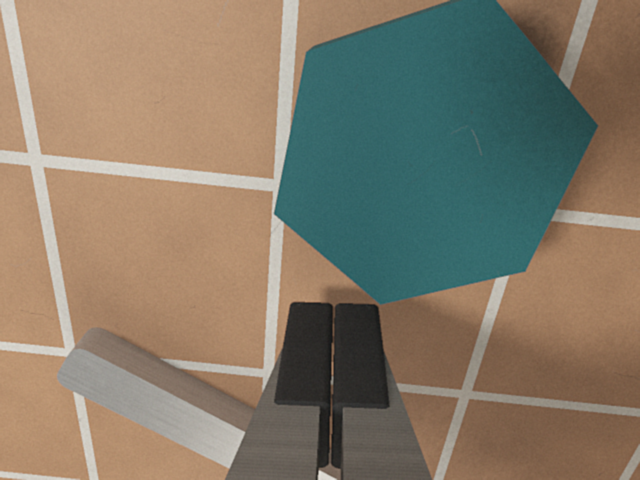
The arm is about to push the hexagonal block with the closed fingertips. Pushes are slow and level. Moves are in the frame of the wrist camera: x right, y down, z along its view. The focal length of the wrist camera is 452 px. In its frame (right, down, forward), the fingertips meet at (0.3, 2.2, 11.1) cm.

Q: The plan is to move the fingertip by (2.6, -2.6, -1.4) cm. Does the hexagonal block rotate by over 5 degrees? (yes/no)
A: yes
